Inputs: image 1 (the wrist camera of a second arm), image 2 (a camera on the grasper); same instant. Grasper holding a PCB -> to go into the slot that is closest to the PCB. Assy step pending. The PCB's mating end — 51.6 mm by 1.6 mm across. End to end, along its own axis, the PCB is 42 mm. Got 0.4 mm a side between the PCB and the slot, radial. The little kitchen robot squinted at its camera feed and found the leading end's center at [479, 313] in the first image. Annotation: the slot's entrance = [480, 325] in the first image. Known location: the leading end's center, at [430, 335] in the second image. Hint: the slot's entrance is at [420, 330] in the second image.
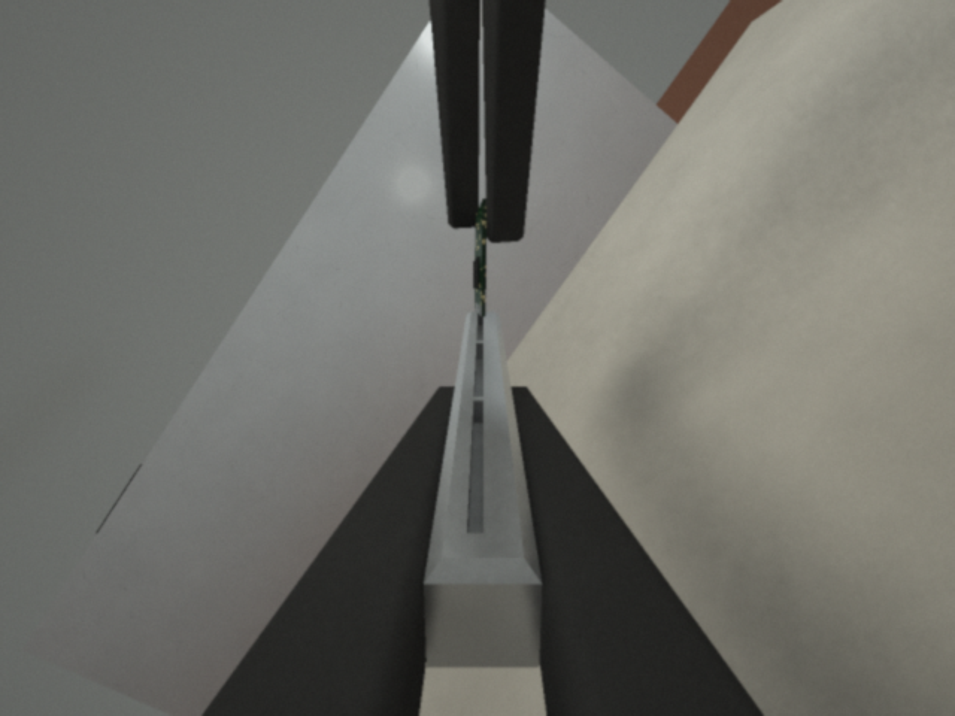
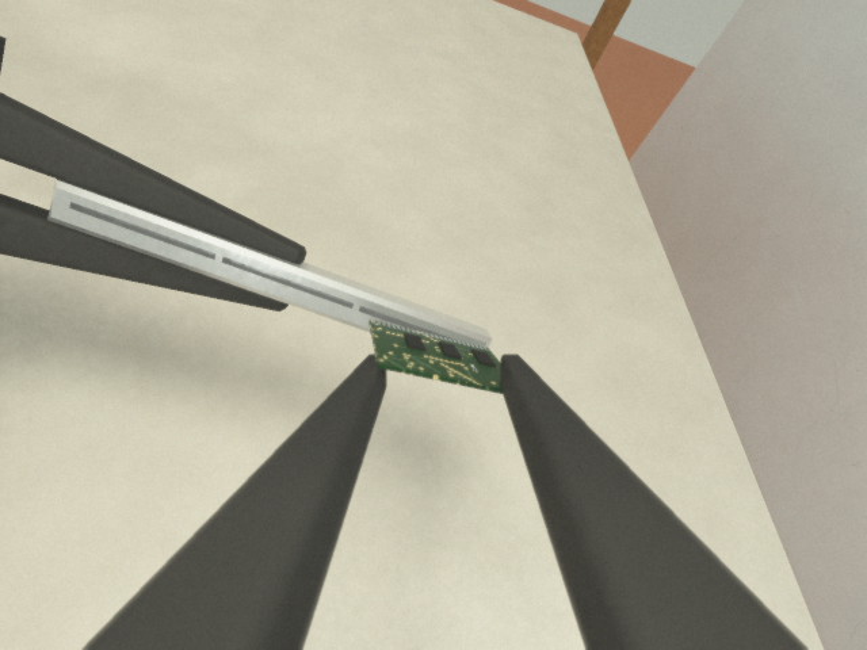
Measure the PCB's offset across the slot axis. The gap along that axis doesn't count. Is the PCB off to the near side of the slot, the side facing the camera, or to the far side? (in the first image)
far
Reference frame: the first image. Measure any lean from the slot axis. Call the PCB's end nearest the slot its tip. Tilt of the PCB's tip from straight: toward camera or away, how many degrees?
Toward, 9°
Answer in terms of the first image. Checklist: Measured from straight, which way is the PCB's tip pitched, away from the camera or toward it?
The tip is pitched 9° toward the camera.
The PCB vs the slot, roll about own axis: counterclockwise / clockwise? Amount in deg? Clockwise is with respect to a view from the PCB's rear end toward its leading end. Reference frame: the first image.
4 degrees counterclockwise
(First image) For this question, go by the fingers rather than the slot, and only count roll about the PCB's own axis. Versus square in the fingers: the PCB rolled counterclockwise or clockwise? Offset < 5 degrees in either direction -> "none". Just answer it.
clockwise
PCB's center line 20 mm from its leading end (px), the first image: [479, 264]
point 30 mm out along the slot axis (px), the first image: [480, 250]
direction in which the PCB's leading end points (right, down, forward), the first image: [-0.01, 0.99, 0.12]
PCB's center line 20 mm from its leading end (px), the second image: [441, 355]
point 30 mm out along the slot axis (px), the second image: [423, 355]
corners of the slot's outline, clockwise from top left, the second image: [360, 305], [479, 348], [476, 353], [358, 311]
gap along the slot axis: 4 mm
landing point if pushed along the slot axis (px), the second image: [430, 332]
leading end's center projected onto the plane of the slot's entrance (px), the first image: [479, 322]
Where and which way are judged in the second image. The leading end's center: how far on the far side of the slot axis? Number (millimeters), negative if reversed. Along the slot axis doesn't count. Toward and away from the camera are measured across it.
+2
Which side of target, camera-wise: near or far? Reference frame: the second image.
Far.
